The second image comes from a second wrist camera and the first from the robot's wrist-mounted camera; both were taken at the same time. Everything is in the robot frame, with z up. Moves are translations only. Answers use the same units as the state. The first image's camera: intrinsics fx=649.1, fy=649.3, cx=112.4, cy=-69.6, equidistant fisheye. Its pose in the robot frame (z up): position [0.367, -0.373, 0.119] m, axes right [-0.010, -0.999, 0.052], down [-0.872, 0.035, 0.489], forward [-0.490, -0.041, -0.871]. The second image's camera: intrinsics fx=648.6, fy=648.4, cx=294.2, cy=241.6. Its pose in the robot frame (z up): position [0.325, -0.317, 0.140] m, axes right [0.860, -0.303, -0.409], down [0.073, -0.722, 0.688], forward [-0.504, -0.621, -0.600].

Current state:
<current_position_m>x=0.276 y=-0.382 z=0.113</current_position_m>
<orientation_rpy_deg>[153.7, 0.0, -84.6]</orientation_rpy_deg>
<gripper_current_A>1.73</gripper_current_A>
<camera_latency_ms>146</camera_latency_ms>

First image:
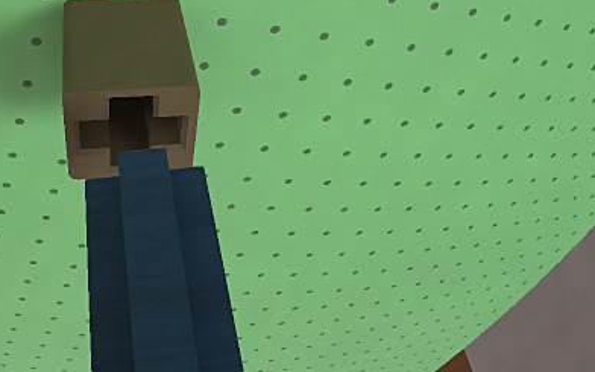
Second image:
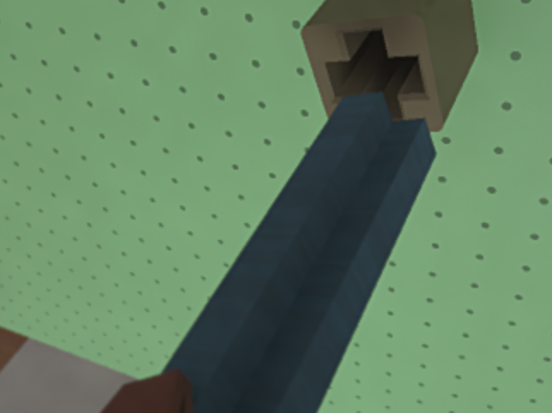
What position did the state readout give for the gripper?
x=0.276 y=-0.382 z=0.113
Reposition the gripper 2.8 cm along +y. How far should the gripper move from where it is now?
x=0.000 y=0.028 z=0.000
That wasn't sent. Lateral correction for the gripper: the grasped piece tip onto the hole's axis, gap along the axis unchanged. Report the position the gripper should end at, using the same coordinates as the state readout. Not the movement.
x=0.267 y=-0.381 z=0.113
